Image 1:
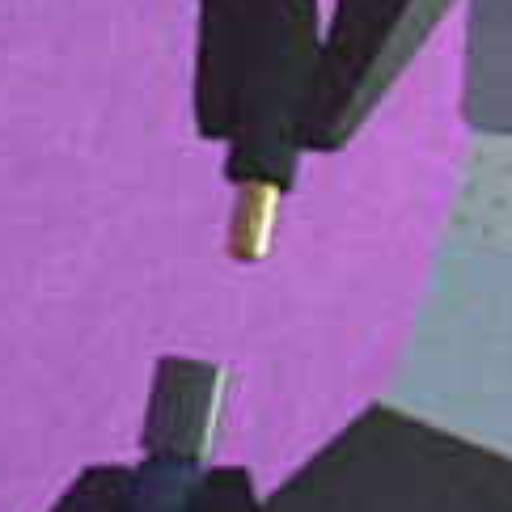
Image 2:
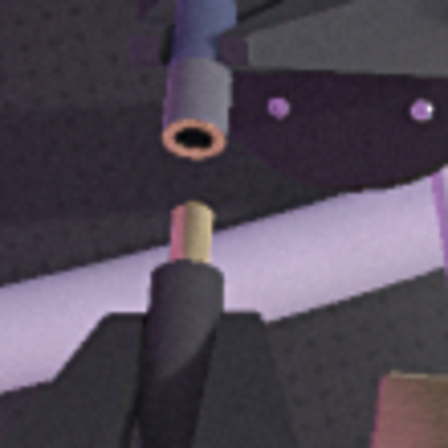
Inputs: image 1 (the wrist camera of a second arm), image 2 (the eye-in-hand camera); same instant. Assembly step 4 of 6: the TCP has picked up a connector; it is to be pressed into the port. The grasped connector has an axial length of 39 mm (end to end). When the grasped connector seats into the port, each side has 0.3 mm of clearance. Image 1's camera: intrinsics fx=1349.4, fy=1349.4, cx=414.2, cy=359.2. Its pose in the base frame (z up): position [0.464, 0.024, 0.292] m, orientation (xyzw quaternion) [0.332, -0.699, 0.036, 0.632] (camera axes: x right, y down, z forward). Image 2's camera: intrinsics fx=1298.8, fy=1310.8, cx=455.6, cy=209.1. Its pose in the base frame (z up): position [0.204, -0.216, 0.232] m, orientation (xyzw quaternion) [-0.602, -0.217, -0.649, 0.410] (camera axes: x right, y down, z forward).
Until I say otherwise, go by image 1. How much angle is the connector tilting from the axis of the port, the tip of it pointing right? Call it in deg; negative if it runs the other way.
0
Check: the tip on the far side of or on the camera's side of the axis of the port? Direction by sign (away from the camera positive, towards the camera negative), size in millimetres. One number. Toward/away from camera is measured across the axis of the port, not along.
4.5
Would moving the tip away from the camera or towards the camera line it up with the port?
towards
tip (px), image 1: [242, 259]
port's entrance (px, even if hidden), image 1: [193, 365]
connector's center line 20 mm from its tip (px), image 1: [269, 121]
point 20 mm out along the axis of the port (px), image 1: [223, 220]
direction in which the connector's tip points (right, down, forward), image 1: [-0.17, 0.97, -0.17]
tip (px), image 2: [193, 209]
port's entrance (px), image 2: [194, 139]
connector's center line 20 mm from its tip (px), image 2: [183, 337]
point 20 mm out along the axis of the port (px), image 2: [182, 251]
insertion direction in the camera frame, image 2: [-0.03, -0.83, 0.56]
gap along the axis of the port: 16.5 mm
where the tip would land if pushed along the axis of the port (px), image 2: [202, 116]
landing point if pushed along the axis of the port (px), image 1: [218, 376]
